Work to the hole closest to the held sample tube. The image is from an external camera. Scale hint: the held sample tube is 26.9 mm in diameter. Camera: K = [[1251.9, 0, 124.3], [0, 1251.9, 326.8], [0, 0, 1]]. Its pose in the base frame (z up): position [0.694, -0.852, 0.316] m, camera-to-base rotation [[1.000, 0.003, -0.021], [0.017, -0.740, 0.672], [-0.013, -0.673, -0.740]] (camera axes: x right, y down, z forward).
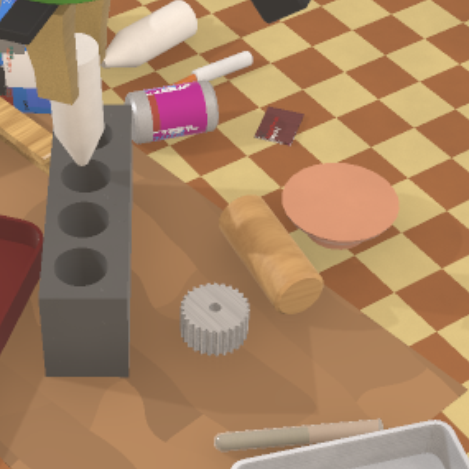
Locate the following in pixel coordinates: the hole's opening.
[86, 175]

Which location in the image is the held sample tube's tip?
[82, 161]

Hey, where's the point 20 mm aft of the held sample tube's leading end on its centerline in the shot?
[79, 133]

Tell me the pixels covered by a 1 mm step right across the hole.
1.8

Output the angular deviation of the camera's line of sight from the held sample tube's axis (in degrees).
47

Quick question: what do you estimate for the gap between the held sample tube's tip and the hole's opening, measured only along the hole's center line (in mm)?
8

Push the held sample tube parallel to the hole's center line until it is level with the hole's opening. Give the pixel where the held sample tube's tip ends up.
[82, 173]

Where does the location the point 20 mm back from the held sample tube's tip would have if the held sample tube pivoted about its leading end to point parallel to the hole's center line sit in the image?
[80, 132]

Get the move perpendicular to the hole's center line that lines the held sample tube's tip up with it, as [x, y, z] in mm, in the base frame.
[1.8, -1.9, 0.0]

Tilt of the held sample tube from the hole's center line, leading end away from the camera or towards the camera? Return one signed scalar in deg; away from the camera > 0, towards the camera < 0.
3

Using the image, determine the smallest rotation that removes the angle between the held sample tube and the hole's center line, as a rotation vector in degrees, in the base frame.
[-3, 2, 0]

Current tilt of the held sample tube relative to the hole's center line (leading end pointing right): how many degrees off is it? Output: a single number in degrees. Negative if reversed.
2

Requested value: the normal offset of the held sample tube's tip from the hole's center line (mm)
3
